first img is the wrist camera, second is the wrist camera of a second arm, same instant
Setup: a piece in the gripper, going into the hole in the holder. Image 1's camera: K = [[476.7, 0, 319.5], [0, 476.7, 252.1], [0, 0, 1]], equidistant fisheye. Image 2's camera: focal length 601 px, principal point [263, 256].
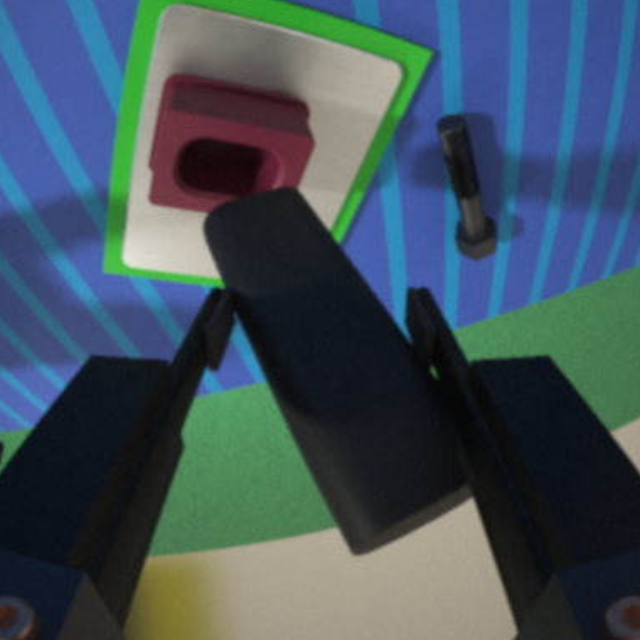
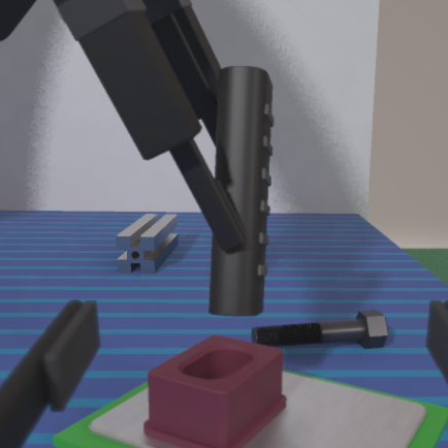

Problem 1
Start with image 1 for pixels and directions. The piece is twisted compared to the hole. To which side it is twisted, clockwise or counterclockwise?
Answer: Counterclockwise
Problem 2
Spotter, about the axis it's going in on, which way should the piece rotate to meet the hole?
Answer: Clockwise
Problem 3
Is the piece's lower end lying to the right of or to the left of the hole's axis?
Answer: Right
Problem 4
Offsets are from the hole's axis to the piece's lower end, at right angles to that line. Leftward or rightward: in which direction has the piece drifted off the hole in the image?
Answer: Rightward
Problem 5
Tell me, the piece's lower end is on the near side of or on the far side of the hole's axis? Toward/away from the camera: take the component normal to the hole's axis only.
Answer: Far side
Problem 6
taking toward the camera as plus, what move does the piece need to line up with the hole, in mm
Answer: +6 mm
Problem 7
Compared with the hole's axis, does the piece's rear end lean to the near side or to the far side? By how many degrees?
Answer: 1 degree to the near side
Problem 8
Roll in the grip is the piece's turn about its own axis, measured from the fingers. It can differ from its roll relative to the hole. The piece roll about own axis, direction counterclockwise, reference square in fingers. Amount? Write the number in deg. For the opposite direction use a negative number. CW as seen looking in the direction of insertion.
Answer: 0
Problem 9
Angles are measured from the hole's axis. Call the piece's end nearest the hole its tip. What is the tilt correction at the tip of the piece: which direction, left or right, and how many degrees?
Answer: Right, 14°
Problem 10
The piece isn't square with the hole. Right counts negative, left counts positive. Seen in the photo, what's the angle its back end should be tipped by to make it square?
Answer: 14°
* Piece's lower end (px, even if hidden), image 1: [255, 220]
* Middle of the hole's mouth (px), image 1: [229, 172]
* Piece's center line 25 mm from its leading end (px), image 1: [287, 276]
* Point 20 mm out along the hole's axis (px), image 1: [231, 211]
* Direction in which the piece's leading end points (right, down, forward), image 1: [-0.42, -0.62, 0.67]
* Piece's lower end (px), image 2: [236, 312]
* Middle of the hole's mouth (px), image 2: [218, 360]
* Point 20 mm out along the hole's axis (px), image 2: [218, 311]
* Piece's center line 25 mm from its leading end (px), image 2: [239, 248]
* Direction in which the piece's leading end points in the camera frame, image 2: [-0.04, 1.00, -0.01]
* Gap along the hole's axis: 1.8 cm
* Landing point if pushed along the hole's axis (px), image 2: [236, 355]
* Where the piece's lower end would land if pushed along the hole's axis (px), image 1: [250, 185]
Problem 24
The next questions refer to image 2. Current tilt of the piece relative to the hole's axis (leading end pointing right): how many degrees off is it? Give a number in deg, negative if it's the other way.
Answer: -2
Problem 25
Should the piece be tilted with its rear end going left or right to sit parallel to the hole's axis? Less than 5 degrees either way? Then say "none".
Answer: none
